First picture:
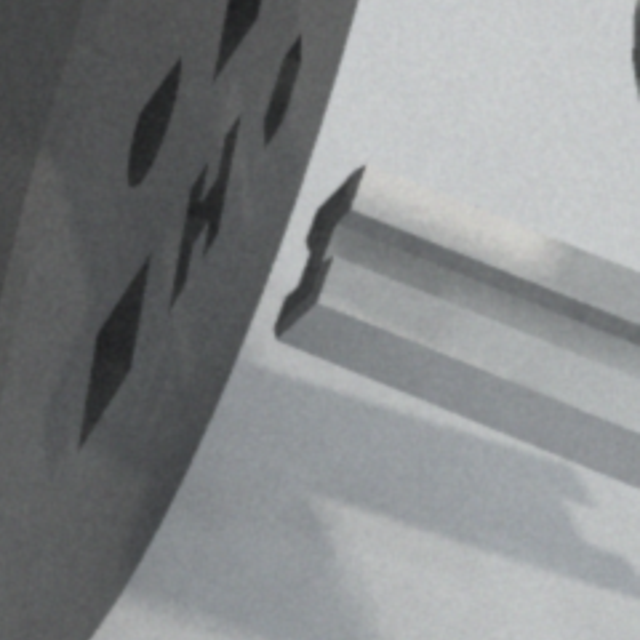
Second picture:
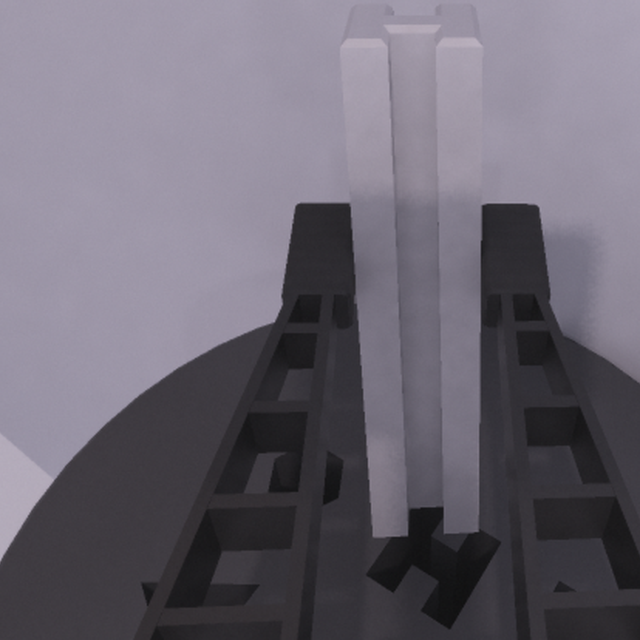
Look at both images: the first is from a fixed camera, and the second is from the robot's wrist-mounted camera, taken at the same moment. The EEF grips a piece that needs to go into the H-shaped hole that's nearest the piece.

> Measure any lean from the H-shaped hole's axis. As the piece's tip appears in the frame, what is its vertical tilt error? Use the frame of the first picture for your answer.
Tip tilted up
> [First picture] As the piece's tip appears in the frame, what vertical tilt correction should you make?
Tip tilted down
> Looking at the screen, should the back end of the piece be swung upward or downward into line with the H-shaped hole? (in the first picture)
upward
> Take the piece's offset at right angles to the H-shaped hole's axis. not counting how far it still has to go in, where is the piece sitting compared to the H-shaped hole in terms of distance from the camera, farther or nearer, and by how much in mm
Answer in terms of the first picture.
farther, 6.9 mm
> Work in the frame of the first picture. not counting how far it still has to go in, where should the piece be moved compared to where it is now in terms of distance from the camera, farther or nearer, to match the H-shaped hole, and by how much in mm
nearer, 6.9 mm
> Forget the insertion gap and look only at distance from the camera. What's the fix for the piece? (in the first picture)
Move it toward the camera.
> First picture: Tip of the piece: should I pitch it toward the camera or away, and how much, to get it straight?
Away, 16.5°
